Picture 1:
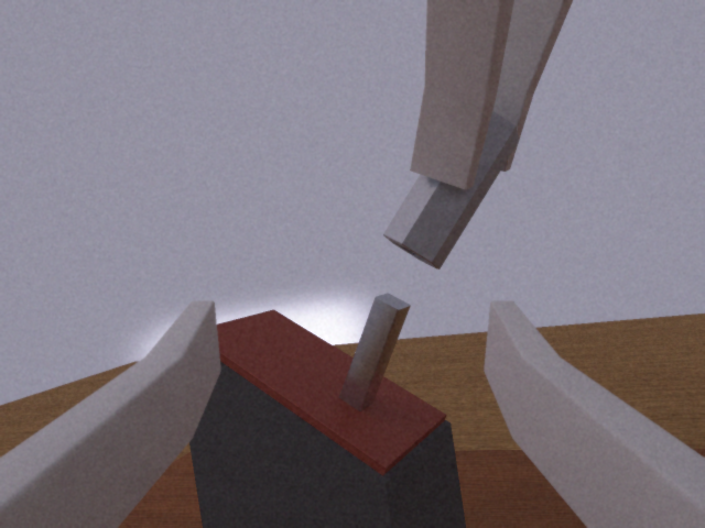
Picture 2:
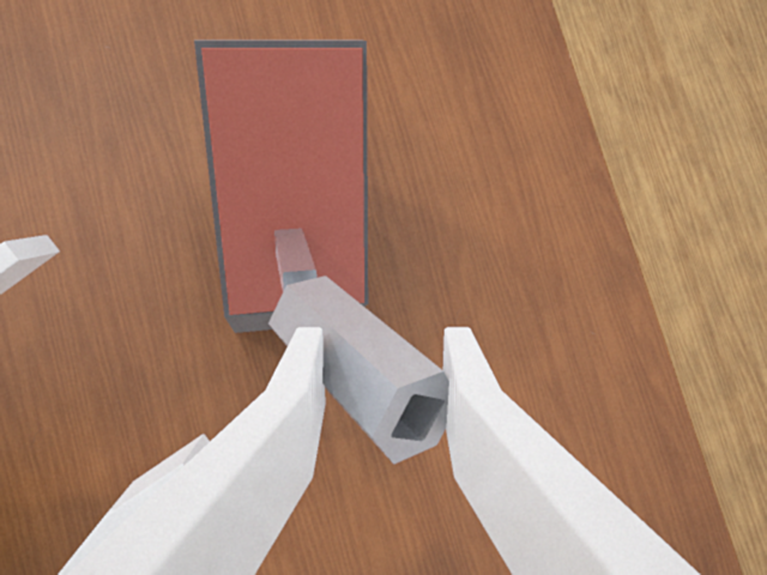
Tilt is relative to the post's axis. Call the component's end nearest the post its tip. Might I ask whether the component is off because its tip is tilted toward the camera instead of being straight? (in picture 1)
Yes

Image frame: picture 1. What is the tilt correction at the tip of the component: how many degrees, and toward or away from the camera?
18° away from the camera

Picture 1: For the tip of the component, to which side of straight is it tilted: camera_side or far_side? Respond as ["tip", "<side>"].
["tip", "camera_side"]

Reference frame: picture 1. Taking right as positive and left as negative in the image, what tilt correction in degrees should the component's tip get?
11°

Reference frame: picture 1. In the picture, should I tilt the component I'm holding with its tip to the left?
No

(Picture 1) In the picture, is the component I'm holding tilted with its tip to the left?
Yes
